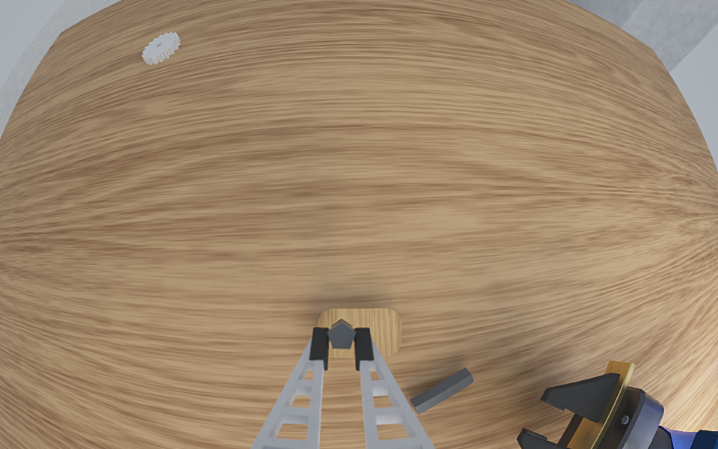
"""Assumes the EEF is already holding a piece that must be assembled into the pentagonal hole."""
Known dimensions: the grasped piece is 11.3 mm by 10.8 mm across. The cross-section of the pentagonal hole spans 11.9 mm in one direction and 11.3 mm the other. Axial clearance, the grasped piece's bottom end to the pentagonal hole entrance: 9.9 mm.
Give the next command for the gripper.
It's lined up and straight, so slide it straight in.
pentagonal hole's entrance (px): (341, 329)
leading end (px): (341, 330)
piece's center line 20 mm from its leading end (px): (341, 333)
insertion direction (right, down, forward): [-0.06, 0.30, 0.95]
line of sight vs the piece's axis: 4 degrees
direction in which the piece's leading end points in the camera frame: [-0.06, 0.30, 0.95]
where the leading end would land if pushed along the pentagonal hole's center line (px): (341, 329)
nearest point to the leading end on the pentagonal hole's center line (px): (341, 330)
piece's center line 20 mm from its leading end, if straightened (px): (341, 333)
